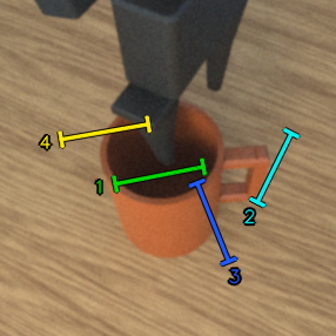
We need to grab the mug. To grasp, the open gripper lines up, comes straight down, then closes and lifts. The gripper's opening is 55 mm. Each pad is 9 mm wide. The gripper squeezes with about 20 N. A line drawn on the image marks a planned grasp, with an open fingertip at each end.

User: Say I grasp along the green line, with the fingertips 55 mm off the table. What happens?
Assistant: A finger hits the mug on the way in.
